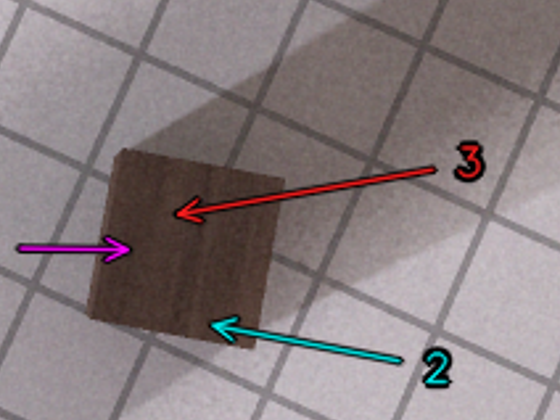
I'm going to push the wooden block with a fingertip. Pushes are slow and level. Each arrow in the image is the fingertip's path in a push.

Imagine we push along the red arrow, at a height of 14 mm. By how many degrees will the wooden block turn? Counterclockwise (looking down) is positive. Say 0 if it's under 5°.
39
